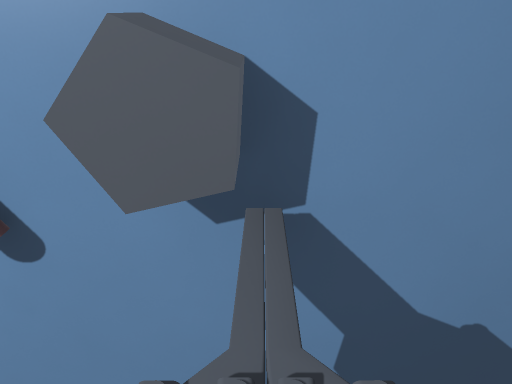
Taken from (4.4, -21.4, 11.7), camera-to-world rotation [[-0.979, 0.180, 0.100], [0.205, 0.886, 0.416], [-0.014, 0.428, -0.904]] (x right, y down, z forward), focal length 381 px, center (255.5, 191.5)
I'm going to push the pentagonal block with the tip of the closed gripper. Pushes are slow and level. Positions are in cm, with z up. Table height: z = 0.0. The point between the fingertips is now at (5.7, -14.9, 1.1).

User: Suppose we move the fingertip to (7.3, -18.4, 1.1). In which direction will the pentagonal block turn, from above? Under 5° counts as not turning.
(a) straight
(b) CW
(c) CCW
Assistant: a

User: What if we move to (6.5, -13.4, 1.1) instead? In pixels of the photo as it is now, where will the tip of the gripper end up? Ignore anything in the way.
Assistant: (249, 276)

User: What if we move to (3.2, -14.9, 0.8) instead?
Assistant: (338, 218)

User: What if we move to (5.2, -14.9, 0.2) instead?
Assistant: (278, 219)

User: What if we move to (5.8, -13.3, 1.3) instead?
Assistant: (268, 279)

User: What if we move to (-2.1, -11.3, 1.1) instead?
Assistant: (507, 286)

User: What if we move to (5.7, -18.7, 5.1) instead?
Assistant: (222, 178)

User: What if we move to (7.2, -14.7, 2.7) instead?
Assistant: (213, 278)
